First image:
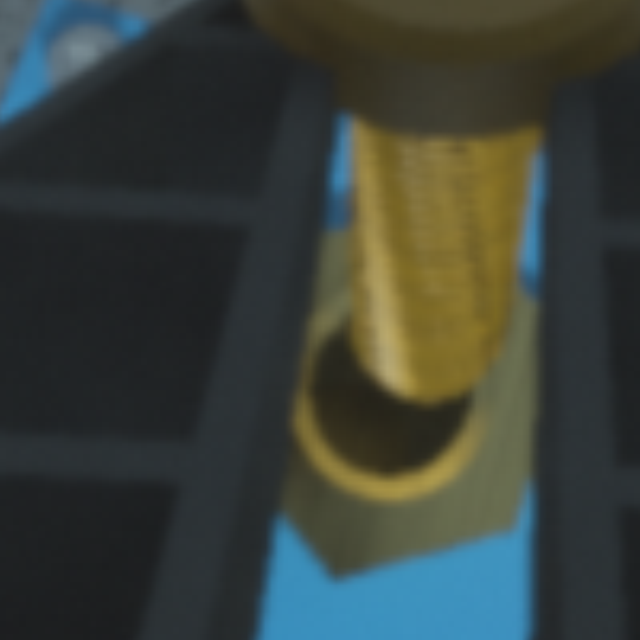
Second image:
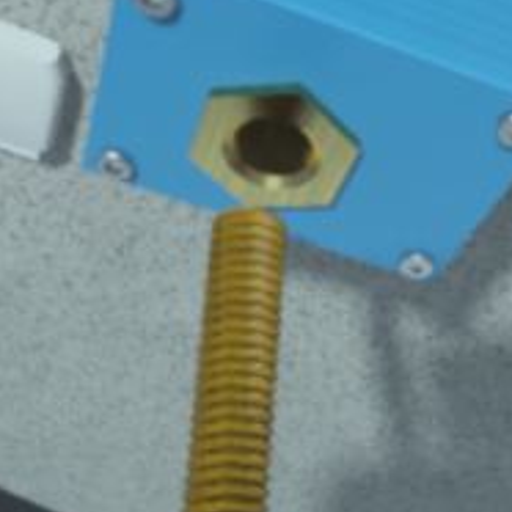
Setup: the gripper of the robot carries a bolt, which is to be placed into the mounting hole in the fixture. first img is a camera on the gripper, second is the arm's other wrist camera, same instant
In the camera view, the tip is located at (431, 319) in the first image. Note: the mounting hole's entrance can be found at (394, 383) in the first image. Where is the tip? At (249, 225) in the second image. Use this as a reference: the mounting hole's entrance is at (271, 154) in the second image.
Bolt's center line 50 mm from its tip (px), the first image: (449, 50)
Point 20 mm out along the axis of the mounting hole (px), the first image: (425, 340)
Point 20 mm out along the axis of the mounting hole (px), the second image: (248, 252)
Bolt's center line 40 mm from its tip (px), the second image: (228, 474)
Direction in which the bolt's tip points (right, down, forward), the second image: [0.05, -0.90, 0.44]
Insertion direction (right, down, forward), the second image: [0.15, -0.83, 0.54]
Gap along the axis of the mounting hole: 12.8 mm
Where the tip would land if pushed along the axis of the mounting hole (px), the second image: (263, 165)
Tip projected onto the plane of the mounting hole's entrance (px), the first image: (411, 347)
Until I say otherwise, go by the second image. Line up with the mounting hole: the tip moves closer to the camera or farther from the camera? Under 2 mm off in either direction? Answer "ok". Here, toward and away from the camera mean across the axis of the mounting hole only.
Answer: Closer
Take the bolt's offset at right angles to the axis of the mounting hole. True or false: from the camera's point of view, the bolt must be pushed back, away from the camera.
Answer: False
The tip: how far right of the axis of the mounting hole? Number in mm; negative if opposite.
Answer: -0.8
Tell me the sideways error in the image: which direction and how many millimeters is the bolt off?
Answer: Left, 0.8 mm
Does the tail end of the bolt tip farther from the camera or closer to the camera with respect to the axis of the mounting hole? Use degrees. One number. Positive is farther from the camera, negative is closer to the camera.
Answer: 6
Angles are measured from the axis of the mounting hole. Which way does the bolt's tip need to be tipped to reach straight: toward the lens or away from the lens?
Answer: Away from the lens, by 6°.
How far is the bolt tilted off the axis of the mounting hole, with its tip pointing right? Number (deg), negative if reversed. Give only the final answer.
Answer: -7
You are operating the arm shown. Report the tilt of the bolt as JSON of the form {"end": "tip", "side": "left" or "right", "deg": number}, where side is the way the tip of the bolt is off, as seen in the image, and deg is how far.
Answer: {"end": "tip", "side": "left", "deg": 7}
